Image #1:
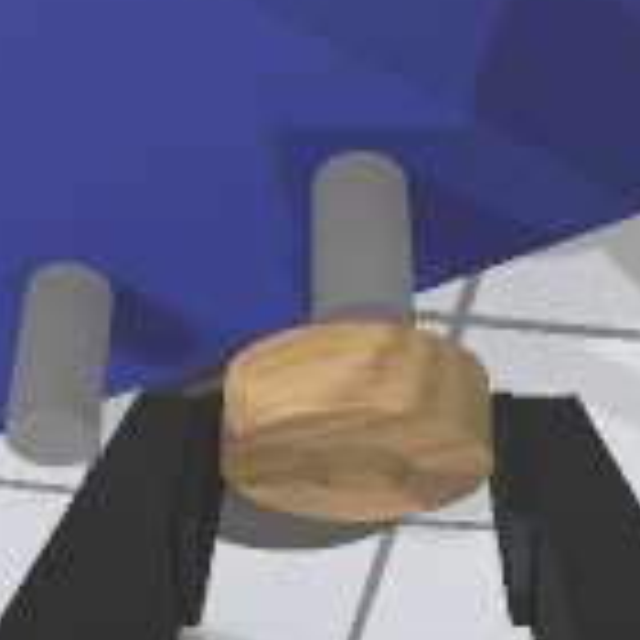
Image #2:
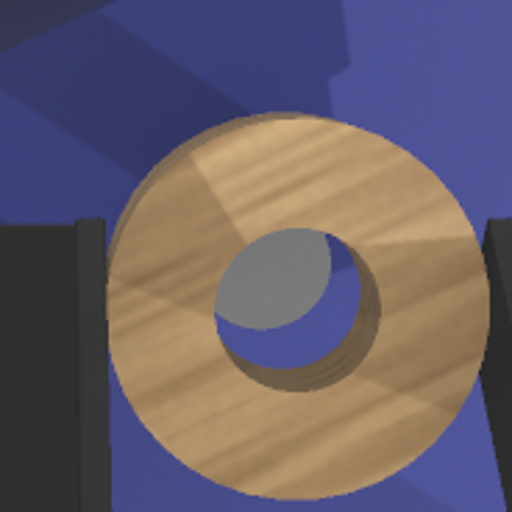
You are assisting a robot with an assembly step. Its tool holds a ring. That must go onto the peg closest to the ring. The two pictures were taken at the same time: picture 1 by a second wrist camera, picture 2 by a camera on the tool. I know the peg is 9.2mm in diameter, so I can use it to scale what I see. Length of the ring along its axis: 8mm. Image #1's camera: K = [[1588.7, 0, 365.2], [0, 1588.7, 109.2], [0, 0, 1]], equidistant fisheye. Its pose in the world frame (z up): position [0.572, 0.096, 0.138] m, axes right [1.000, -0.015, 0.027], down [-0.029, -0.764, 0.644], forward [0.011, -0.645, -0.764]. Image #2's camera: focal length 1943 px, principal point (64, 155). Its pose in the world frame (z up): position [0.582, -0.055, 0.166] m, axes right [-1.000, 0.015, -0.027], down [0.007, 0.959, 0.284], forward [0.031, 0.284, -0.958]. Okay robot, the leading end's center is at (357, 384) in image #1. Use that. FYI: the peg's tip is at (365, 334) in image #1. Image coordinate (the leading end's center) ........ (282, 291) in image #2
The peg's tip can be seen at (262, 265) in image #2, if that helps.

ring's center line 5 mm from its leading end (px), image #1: (356, 435)
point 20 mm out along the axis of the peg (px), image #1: (372, 516)
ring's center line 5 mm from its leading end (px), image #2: (291, 303)
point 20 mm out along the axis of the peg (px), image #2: (286, 382)
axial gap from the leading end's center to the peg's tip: 5.6 mm
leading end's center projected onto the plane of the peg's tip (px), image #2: (275, 262)
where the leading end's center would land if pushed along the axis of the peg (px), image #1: (355, 336)
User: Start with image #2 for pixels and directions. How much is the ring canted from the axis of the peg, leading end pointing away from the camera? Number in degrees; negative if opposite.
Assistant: 12.0
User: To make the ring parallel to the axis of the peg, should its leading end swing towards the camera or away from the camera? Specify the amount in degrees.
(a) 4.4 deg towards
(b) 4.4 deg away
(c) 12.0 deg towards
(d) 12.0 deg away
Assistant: c
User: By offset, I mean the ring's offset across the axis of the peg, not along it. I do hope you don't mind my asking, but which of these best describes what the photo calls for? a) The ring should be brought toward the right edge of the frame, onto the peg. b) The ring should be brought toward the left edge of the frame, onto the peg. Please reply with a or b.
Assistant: b
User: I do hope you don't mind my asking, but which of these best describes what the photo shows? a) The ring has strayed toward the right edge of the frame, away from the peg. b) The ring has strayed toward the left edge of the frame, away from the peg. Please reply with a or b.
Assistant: a
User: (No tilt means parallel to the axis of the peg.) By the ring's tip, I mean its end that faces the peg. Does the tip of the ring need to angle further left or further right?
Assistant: Further right
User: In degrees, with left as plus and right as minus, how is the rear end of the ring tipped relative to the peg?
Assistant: -4.4°
